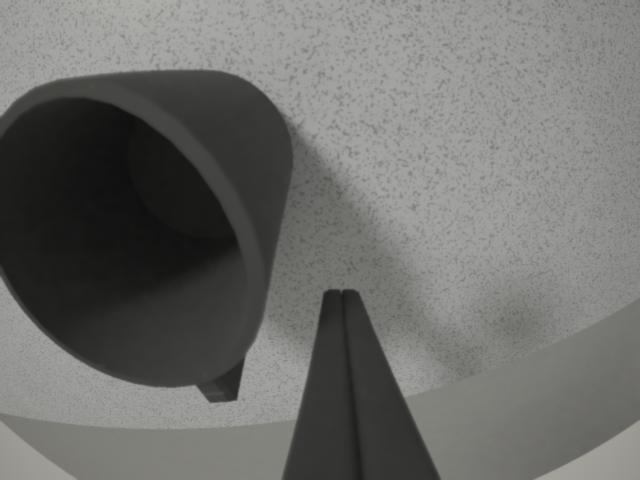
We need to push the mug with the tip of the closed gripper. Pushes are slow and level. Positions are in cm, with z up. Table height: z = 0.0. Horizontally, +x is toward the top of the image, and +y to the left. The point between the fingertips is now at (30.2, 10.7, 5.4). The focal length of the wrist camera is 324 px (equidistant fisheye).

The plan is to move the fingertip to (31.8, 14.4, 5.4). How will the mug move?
It slides along with almost no turn.

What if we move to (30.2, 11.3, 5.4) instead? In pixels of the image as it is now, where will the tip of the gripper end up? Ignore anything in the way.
(322, 293)

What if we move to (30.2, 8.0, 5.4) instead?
(416, 291)

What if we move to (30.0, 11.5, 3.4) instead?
(317, 265)

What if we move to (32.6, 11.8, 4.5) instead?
(307, 218)

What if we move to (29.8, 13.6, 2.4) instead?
(268, 256)

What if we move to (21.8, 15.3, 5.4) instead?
(245, 416)

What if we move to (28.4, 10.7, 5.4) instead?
(339, 331)
